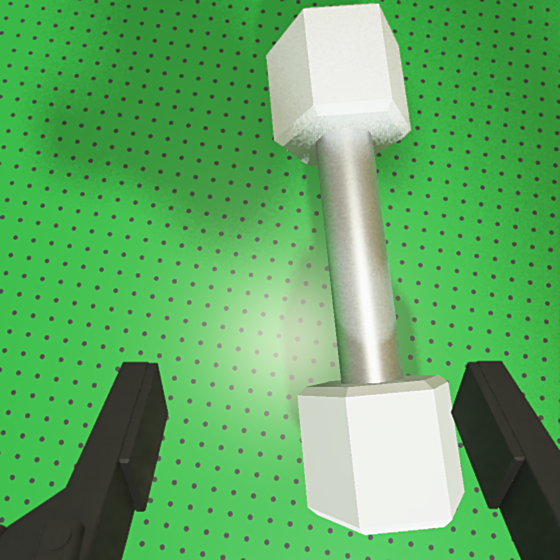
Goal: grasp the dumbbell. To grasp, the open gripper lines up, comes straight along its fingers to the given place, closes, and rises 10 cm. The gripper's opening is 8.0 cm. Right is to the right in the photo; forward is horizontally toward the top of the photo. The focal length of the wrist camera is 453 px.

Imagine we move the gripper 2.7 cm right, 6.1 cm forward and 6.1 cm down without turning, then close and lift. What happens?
It's held firmly, and lifts cleanly.

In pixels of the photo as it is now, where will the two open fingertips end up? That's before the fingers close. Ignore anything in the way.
(267, 233) and (453, 233)

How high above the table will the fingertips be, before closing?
1.8 cm
